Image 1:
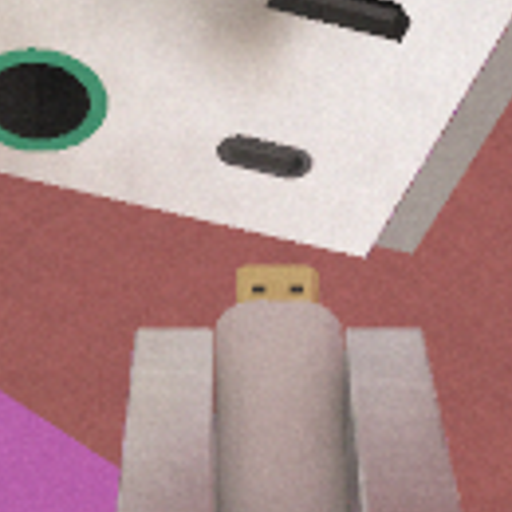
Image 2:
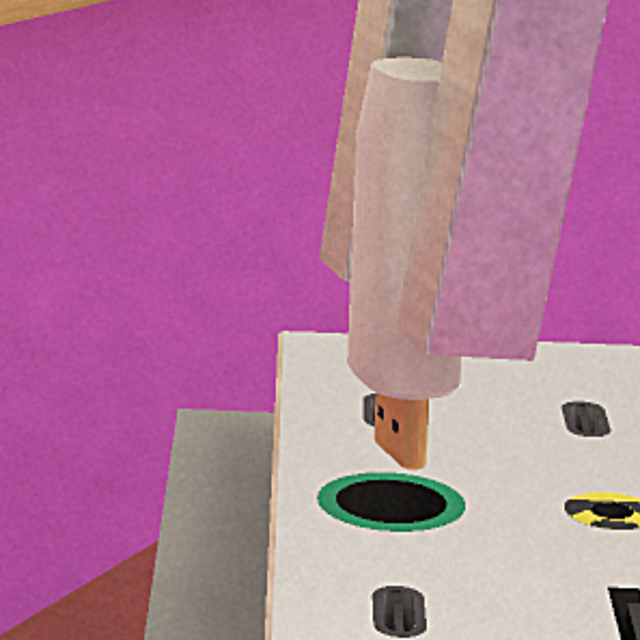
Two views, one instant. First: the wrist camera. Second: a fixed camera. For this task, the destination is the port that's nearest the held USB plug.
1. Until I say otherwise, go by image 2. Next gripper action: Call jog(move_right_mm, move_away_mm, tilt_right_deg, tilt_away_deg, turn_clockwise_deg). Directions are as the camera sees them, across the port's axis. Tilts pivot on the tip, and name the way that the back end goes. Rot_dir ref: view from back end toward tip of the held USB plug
jog(0.6, 1.1, 0, -1, 19)
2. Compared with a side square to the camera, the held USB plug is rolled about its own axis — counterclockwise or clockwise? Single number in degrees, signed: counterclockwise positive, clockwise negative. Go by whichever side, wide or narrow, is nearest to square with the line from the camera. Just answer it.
22
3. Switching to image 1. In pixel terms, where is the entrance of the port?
(264, 156)
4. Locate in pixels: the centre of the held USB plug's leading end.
(277, 272)
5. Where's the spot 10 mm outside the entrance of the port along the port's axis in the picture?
(267, 226)
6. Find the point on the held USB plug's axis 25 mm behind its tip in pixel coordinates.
(280, 481)
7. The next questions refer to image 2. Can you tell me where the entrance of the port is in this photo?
(399, 611)
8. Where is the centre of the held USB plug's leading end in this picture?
(399, 454)
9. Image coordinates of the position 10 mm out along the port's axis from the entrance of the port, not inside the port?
(404, 506)
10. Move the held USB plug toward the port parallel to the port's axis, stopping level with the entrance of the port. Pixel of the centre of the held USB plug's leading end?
(392, 616)
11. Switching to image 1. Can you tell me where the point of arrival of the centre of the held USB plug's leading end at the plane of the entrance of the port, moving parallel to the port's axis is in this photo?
(272, 163)
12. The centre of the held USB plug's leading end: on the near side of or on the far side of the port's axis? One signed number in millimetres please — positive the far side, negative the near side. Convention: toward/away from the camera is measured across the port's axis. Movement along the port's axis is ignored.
1
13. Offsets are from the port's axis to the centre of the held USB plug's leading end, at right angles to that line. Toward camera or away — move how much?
1 mm toward the camera.
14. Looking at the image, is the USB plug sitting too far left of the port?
No
